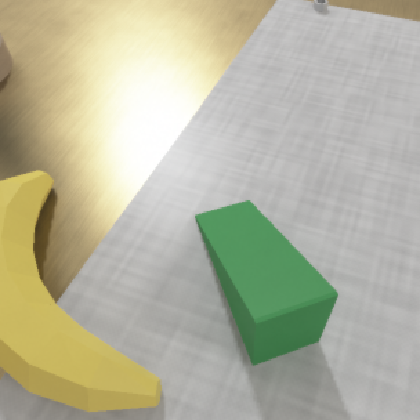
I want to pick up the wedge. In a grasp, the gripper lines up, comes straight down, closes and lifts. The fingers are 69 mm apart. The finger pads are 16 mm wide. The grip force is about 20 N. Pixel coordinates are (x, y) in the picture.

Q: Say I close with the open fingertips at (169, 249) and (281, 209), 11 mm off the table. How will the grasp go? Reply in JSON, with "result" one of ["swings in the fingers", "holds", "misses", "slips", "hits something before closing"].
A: {"result": "holds"}
